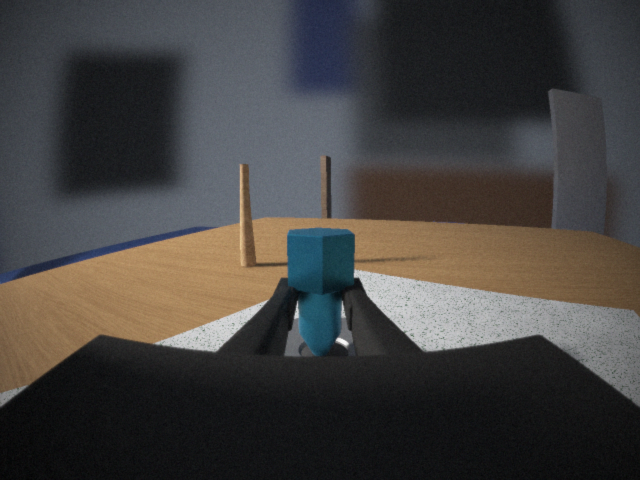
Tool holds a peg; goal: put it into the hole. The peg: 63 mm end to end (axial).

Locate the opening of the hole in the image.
[324, 348]

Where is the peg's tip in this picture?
[320, 352]

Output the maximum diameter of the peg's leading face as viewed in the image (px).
16 px

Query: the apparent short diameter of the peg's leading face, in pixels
8 px

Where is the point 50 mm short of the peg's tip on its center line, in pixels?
[320, 258]

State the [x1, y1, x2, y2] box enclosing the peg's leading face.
[312, 348, 327, 356]

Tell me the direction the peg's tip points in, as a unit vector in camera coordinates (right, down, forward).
[0.00, 0.99, 0.15]

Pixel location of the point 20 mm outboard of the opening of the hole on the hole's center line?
[324, 315]

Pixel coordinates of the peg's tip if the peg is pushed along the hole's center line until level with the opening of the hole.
[320, 352]

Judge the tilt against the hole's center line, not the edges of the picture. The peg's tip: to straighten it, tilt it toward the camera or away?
Away, by 1.7°.

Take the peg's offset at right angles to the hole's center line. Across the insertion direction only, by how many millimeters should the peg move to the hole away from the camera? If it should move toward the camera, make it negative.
+3.6 mm

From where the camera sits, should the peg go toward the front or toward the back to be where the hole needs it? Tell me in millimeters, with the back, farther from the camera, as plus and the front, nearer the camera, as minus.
+3.6 mm

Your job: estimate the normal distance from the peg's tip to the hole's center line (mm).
4.4 mm
